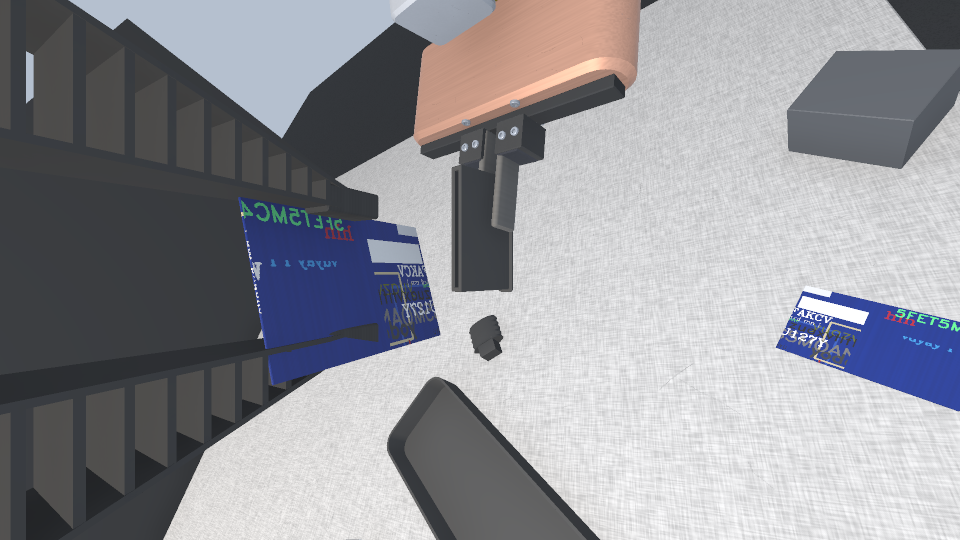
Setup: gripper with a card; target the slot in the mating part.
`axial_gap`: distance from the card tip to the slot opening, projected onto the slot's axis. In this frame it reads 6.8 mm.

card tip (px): [427, 280]
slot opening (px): [456, 228]
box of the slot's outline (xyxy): [454, 169, 457, 287]
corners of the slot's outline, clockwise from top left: [454, 170], [457, 169], [457, 287], [454, 287]
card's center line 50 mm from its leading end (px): [351, 283]
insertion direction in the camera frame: [0.69, 0.00, 0.73]
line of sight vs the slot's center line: 47.4 degrees
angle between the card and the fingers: 4.3 degrees
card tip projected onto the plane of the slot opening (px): [438, 280]

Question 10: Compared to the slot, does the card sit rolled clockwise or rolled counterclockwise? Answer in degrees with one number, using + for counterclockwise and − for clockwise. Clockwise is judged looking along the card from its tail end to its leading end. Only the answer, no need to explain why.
15.5

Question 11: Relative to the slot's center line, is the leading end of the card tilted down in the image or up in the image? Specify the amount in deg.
down, 0.9 degrees

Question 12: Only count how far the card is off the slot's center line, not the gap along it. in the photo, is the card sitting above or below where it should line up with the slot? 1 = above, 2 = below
2

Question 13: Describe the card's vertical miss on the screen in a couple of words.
Too far down

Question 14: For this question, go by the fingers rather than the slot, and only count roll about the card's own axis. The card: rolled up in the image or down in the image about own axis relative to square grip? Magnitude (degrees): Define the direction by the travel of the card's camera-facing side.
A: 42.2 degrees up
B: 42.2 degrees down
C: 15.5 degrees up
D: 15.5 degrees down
C

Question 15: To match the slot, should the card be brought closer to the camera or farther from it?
Closer

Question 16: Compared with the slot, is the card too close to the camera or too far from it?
Too far

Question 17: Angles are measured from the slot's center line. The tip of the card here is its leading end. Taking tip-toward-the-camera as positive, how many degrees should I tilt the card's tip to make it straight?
18.0 degrees

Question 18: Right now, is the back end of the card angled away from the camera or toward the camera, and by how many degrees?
Toward the camera, 18.0 degrees
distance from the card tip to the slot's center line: 28 mm
